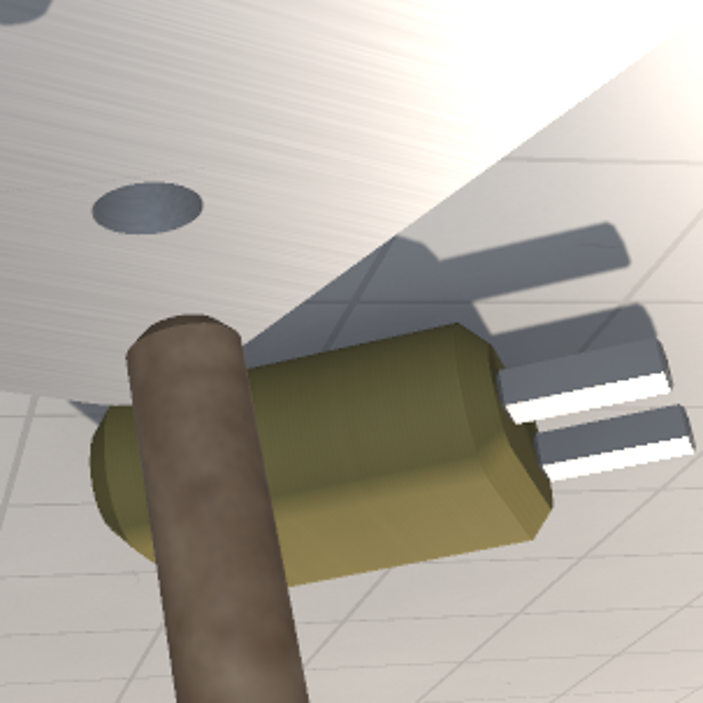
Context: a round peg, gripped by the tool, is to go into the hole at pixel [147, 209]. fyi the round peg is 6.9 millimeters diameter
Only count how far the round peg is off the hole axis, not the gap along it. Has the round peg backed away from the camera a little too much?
No

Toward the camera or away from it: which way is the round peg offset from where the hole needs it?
Toward

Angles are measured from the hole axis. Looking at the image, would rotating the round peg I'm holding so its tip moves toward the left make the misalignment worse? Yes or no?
Yes

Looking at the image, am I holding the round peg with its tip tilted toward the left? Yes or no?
Yes

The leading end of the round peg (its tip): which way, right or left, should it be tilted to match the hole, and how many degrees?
Right, 5°

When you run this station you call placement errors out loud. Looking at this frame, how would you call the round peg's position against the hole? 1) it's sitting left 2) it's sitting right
2

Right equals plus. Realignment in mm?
-1.5 mm

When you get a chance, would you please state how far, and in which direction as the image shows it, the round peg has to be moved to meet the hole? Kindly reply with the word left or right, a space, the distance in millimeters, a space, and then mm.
left 1.5 mm
